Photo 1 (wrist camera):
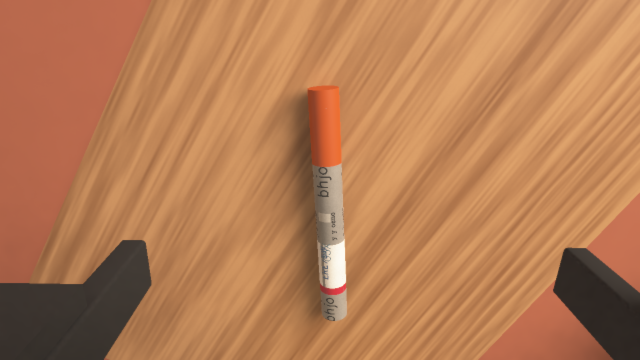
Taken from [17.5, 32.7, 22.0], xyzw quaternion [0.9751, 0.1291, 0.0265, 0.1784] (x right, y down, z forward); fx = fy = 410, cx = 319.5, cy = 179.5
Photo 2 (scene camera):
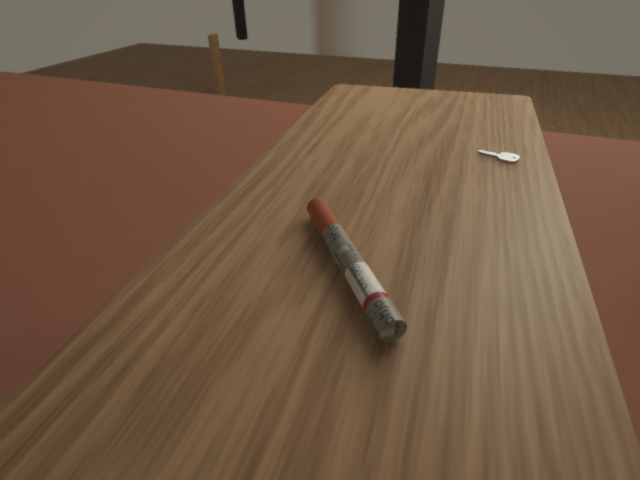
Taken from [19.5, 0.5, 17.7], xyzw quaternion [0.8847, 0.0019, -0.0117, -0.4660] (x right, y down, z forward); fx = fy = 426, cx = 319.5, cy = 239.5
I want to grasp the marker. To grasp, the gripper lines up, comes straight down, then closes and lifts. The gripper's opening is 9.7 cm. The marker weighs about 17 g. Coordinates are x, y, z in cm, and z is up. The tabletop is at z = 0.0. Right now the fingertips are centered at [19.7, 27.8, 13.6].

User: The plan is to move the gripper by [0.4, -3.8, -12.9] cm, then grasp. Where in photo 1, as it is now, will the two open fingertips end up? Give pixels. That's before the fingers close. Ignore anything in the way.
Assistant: [237, 195] and [408, 198]

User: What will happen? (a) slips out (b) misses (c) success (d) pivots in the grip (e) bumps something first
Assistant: c
